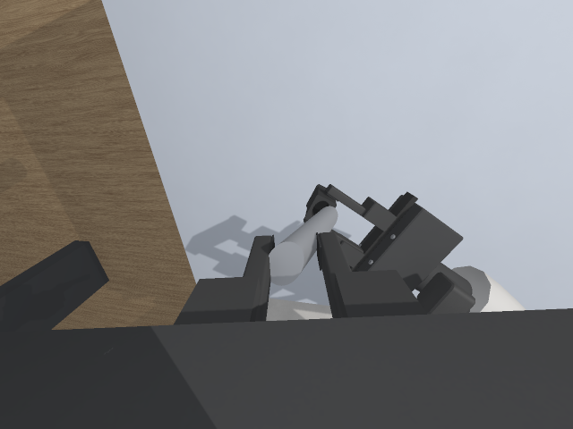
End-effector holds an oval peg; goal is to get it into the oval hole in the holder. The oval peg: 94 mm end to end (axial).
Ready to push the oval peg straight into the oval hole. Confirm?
Not yet. Swing the oval peg's tail end 11° to the right and 5° toward the bottom of the picture, pivoting on its leading end. Shift the oval peg 0.4 cm to the left and 1.1 cm toward the bottom of the picture. Then guide it straight in.
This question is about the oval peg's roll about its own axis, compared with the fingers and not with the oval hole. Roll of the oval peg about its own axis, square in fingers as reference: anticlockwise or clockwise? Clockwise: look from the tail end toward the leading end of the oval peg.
clockwise
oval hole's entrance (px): [320, 211]
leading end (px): [326, 218]
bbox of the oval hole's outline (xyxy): [311, 201, 329, 221]
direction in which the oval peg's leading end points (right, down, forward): [0.31, -0.17, 0.93]
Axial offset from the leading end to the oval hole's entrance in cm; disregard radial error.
Can't tell exactly at this size: about 4 to 6.7 cm. A closer look would help.
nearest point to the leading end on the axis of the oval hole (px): [319, 232]
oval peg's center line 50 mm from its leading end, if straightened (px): [327, 245]
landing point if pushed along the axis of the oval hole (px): [325, 200]
